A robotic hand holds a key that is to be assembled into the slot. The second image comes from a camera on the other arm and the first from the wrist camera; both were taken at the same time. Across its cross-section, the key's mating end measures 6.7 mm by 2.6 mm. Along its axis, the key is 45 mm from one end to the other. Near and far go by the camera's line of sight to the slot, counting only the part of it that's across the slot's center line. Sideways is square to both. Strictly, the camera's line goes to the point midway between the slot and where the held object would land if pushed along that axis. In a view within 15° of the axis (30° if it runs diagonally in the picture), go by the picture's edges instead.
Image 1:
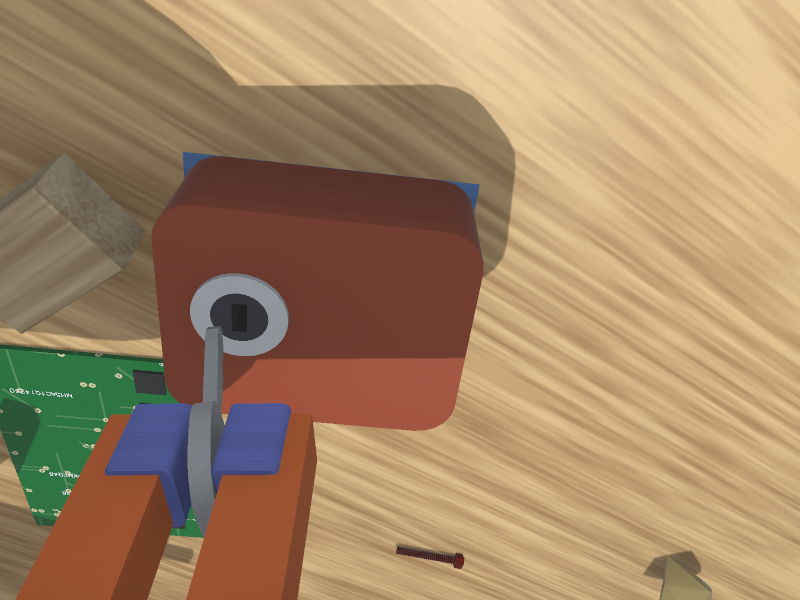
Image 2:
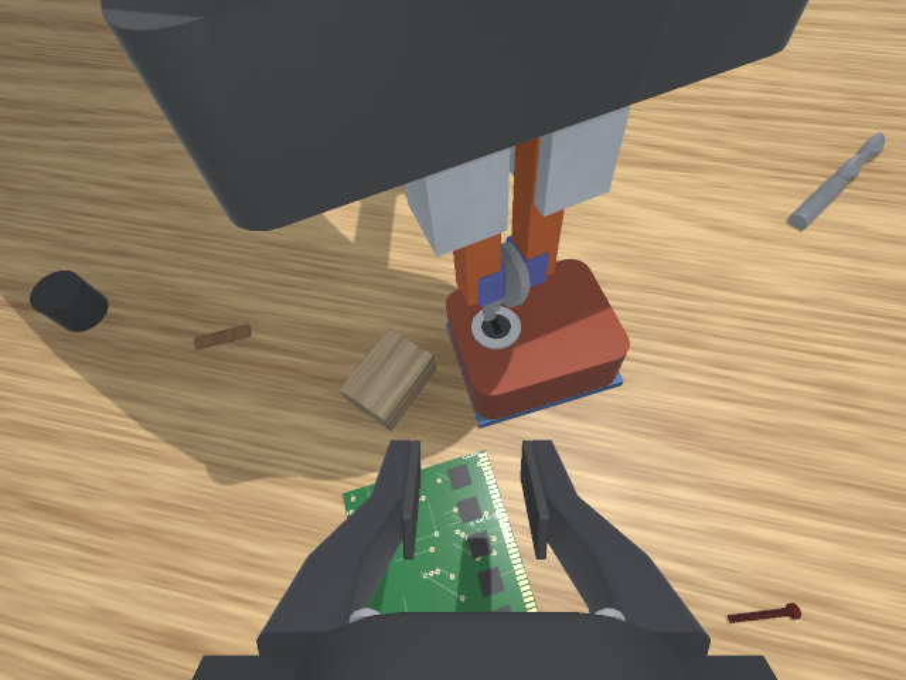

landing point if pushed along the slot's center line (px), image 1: (222, 312)
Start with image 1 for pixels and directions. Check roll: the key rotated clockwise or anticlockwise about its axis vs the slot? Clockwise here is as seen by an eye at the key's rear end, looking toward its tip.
anticlockwise
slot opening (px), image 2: (496, 326)
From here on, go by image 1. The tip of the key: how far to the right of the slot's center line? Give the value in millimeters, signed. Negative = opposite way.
-3.9
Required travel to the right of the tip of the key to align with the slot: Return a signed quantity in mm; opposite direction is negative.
3.9
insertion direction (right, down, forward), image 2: [0.07, 0.52, 0.85]
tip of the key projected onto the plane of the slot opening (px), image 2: (487, 326)
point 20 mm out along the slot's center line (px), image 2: (496, 299)
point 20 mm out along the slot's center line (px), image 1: (218, 376)
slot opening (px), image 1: (239, 317)
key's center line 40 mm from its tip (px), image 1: (211, 499)
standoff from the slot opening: 6.5 mm
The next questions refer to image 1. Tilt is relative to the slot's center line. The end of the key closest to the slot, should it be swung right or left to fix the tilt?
It should be swung right.
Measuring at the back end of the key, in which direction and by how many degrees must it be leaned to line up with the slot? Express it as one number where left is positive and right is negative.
+14°
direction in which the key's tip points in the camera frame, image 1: [-0.17, -0.68, 0.71]
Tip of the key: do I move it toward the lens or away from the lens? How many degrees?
Away from the lens, 5°
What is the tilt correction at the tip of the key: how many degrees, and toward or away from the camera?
5° away from the camera
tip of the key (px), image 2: (487, 318)
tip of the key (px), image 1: (215, 329)
